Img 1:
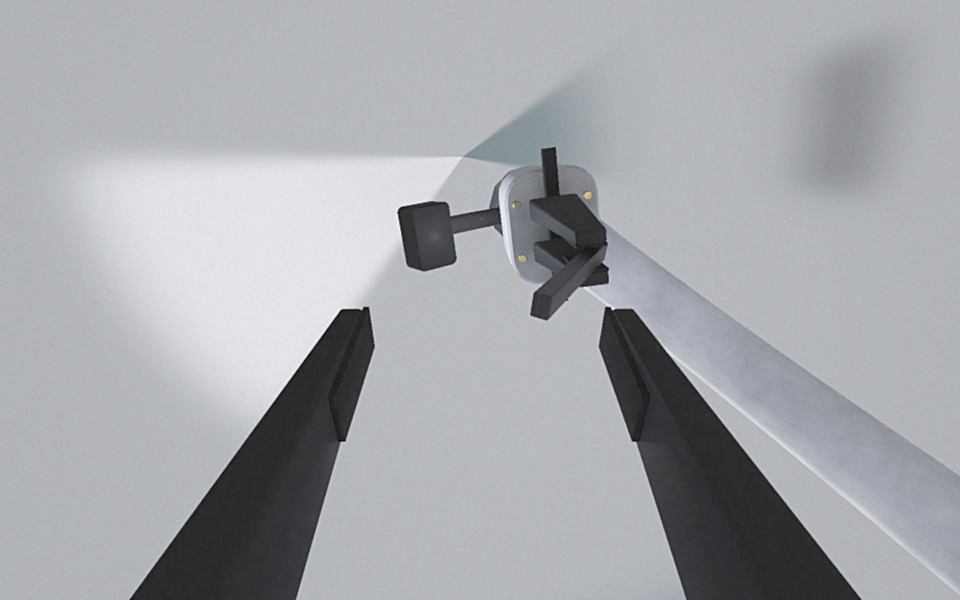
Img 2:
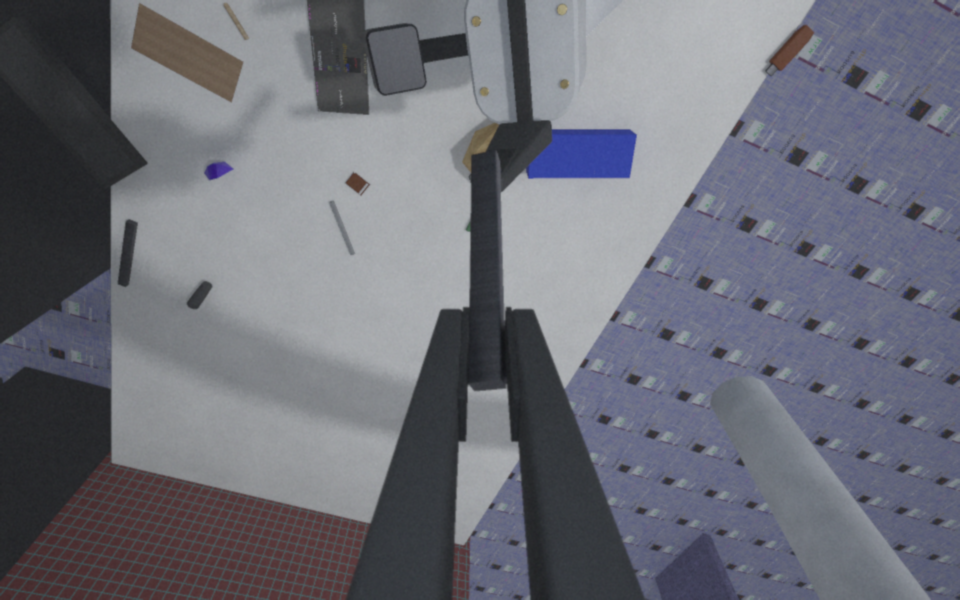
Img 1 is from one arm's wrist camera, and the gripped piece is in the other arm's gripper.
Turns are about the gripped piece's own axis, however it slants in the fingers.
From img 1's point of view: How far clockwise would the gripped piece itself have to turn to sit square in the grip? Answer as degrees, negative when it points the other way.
-15
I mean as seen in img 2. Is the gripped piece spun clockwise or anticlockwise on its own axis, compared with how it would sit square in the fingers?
anticlockwise
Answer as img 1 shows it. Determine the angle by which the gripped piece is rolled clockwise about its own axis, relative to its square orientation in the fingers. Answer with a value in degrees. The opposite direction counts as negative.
15
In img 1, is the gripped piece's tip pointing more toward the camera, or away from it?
toward
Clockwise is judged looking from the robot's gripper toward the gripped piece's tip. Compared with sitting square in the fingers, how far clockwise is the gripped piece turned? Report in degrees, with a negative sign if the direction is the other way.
-15
